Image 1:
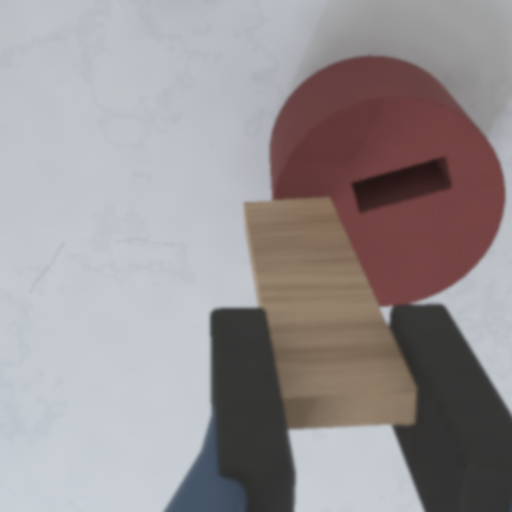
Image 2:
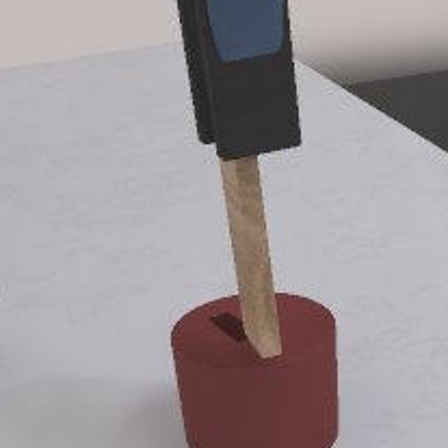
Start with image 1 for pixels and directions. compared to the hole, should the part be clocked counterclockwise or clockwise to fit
counterclockwise
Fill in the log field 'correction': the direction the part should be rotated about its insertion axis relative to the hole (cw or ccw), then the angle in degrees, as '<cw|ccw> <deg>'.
ccw 15
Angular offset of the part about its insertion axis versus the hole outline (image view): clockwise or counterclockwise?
clockwise
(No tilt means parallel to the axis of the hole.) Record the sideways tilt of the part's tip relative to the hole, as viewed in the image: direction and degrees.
Left, 4°
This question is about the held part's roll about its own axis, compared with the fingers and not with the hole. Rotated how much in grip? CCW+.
+2°
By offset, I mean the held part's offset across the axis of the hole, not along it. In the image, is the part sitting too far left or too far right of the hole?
Left
